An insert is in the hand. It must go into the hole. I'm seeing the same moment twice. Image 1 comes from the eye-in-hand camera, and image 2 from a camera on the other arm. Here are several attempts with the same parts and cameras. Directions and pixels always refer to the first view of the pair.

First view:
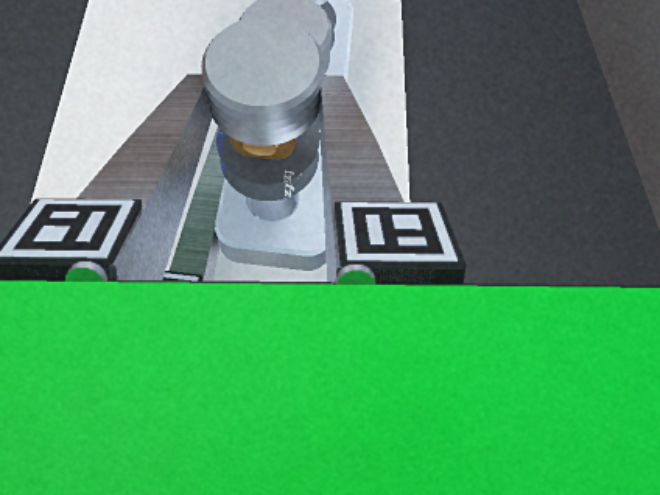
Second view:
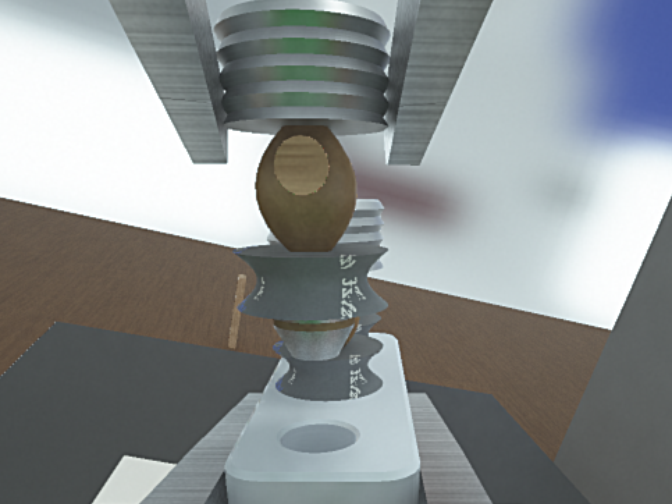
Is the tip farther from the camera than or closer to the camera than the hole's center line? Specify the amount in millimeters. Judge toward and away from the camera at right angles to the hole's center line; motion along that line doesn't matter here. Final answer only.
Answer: 0.0 mm

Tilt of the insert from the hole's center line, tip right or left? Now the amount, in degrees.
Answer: 0 deg

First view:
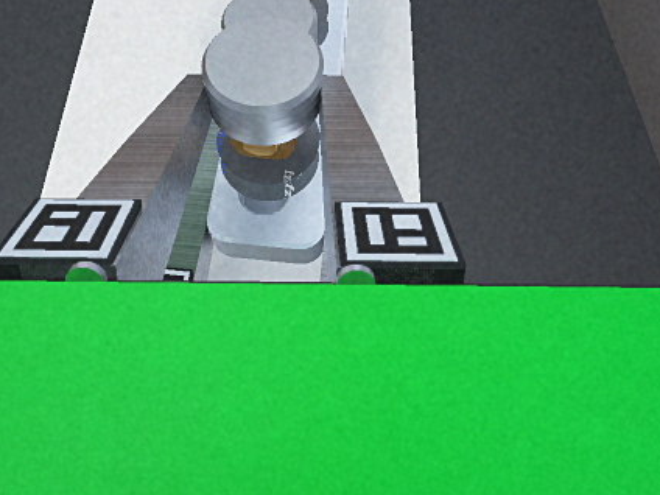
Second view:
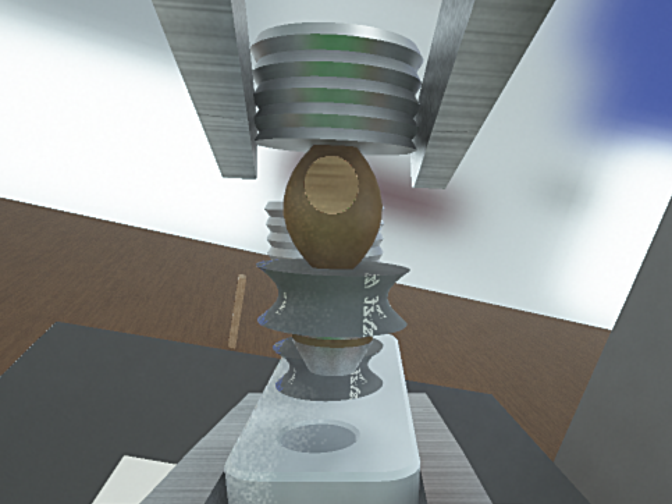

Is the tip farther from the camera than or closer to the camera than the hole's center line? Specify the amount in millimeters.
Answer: 1.5 mm closer

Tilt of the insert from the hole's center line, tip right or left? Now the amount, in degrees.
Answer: 3 deg left

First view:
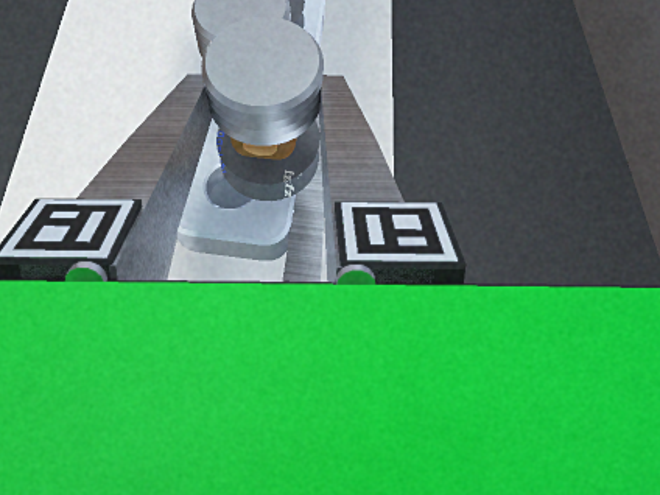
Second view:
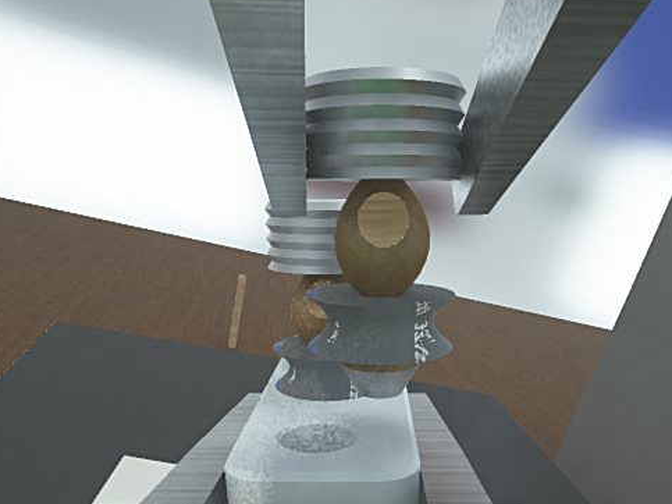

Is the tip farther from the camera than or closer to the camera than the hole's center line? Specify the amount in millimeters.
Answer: 2.8 mm closer

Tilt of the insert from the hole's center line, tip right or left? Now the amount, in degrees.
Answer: 0 deg

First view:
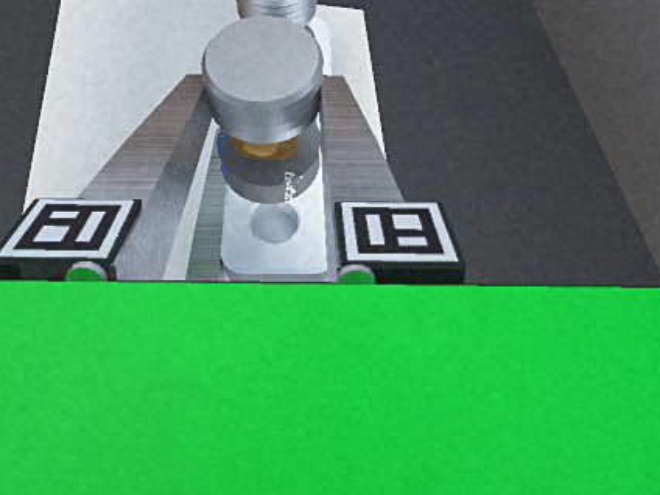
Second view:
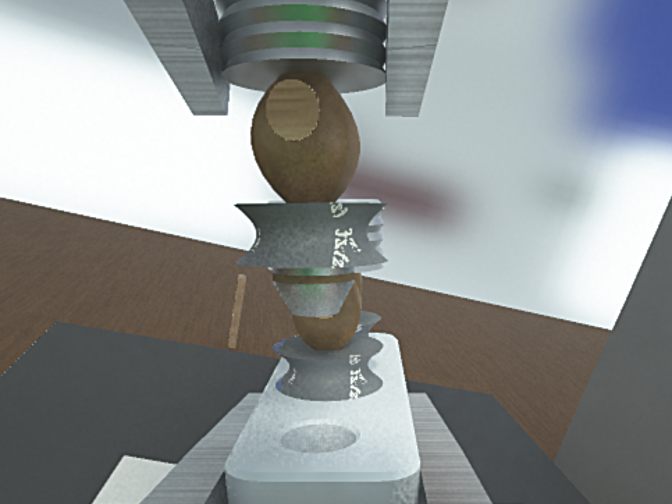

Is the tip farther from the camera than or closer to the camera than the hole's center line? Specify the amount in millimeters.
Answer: 2.5 mm farther

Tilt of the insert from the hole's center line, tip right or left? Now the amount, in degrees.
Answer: 0 deg
